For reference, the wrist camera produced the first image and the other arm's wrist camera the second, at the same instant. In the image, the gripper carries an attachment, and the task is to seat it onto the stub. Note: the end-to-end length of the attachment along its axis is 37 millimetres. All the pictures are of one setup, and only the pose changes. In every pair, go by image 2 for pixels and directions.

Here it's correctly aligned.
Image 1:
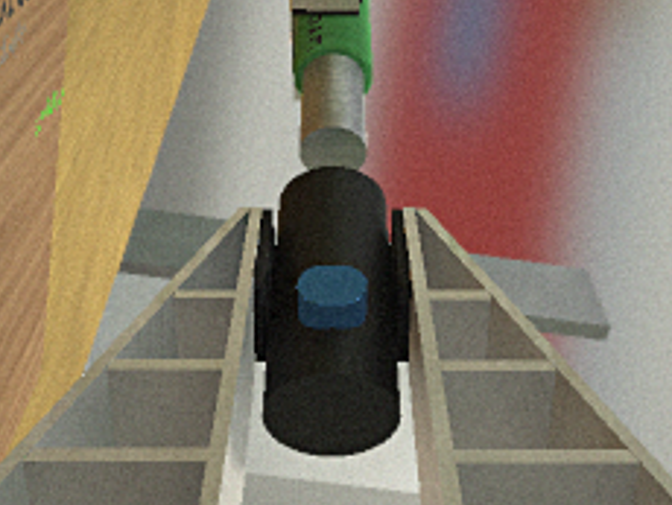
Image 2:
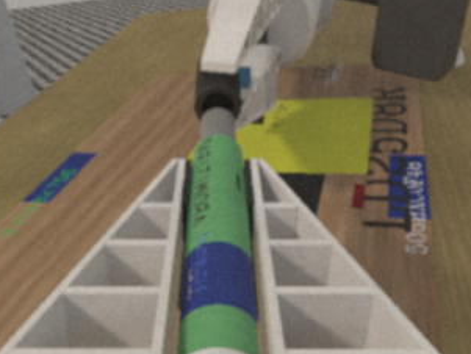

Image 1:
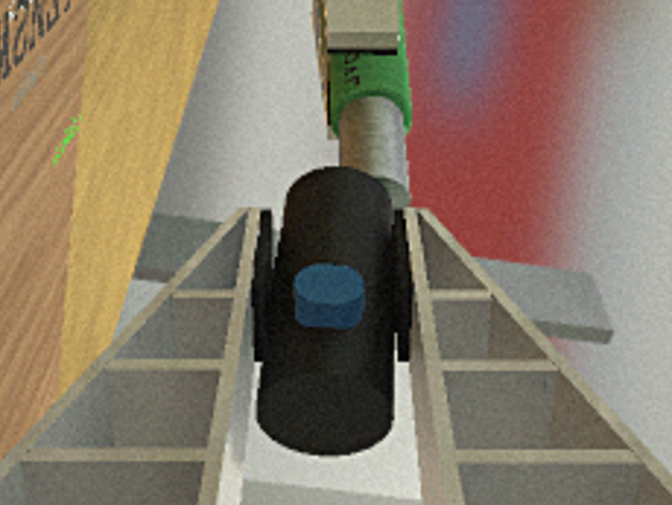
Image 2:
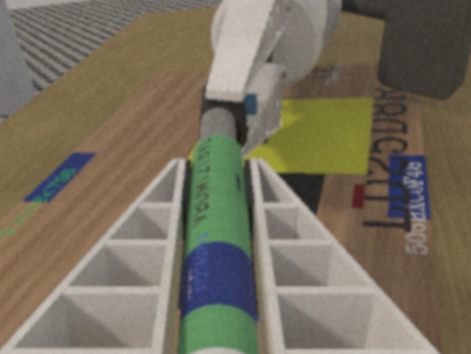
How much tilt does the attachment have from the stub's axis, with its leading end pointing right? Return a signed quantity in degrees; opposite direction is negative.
-0.1
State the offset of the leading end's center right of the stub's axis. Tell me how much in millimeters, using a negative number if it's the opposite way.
1.8
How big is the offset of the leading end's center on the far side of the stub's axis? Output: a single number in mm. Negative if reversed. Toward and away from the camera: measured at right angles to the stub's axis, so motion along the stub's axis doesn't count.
5.6
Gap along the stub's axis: 2.7 mm

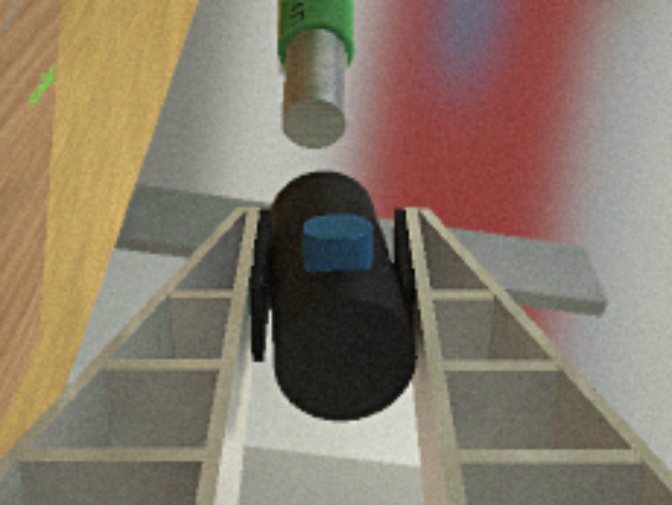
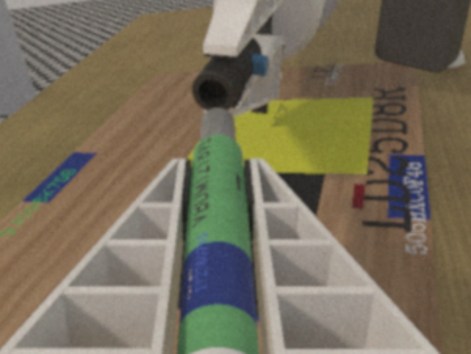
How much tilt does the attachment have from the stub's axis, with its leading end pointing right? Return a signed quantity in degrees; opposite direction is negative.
-18.6
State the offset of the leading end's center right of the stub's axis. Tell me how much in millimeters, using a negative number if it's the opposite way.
-1.8
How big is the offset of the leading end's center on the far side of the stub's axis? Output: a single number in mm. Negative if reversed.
-1.6
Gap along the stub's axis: 20.0 mm
